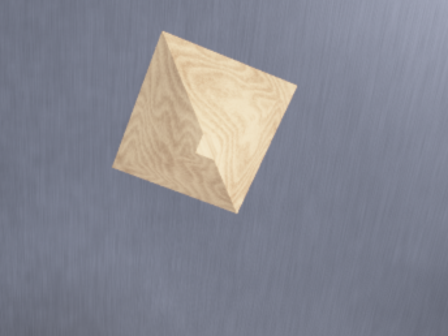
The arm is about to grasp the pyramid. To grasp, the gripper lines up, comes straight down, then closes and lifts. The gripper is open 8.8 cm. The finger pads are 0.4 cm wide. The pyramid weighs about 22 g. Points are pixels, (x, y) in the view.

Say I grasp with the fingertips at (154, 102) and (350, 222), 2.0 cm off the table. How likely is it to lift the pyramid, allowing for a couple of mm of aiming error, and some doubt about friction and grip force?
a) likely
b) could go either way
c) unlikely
c
